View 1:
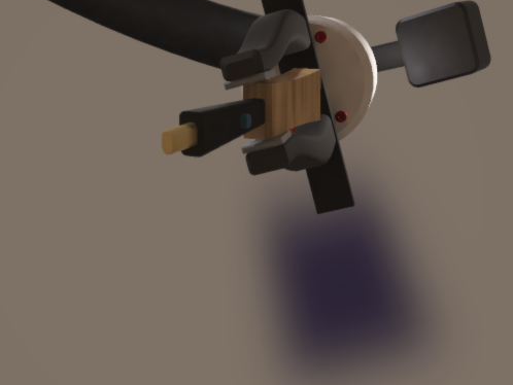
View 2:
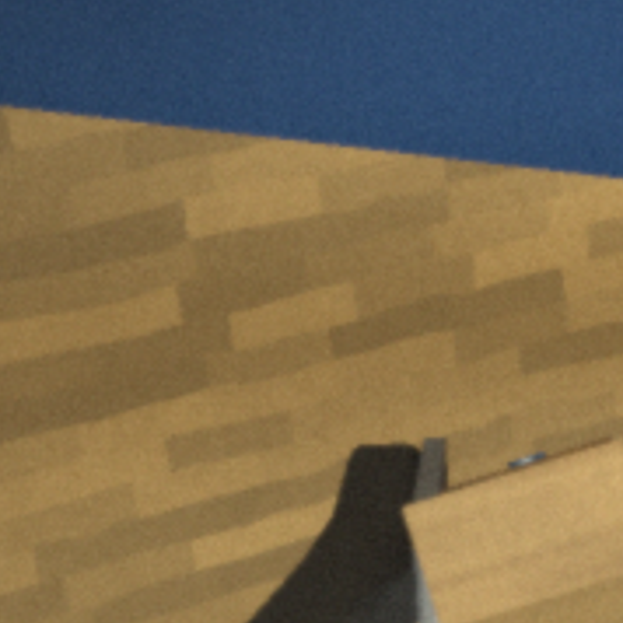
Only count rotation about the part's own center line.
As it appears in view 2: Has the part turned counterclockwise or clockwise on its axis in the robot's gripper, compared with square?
counterclockwise
